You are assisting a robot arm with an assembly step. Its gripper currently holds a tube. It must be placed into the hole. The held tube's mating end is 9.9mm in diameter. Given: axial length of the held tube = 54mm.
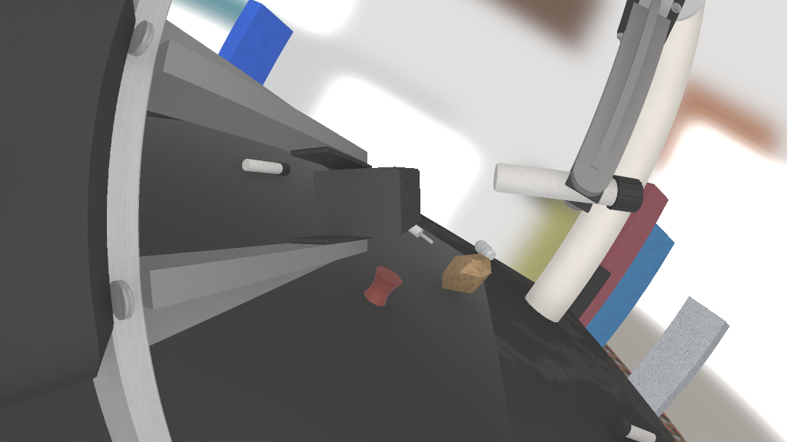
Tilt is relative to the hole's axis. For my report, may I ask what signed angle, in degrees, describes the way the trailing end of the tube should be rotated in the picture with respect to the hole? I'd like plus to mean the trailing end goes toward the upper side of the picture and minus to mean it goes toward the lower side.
+7°

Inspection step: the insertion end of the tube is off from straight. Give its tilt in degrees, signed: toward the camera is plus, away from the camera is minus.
6°

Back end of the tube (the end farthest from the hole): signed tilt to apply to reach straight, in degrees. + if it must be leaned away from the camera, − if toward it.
-6°

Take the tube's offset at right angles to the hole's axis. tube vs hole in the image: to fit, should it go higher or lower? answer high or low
low
